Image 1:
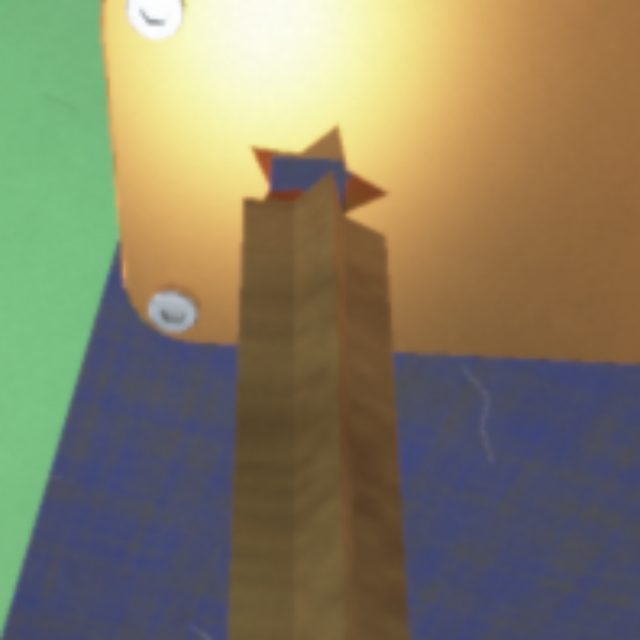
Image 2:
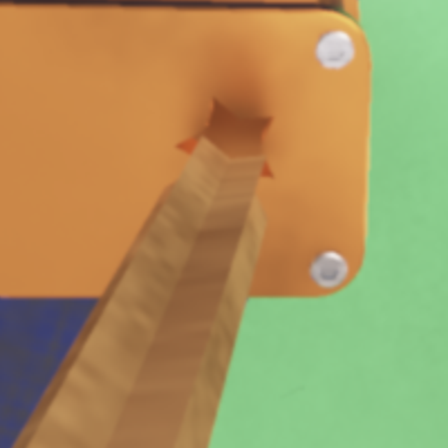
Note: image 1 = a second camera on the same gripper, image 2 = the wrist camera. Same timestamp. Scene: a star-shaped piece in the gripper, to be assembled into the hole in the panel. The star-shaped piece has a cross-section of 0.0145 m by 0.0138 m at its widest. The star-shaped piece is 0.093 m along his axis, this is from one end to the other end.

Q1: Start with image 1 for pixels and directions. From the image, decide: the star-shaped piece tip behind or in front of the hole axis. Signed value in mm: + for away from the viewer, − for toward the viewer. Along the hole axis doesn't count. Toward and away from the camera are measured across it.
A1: -1.9

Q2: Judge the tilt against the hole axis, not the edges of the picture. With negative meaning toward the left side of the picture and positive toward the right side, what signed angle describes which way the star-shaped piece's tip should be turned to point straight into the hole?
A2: +3°

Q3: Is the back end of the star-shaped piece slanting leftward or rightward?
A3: It slants rightward.

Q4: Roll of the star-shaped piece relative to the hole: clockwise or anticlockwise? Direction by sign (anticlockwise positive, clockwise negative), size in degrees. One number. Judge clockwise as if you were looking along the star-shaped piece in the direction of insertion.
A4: 2
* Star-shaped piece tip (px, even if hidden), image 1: (308, 231)
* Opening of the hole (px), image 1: (312, 189)
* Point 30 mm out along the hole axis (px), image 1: (297, 381)
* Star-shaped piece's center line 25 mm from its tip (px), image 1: (309, 401)
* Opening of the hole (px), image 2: (229, 146)
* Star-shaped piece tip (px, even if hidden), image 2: (222, 184)
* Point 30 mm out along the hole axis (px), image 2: (203, 236)
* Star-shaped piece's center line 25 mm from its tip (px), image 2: (186, 271)
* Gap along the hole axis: 9.8 mm
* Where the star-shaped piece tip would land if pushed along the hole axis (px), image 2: (229, 159)
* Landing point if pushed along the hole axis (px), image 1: (312, 173)
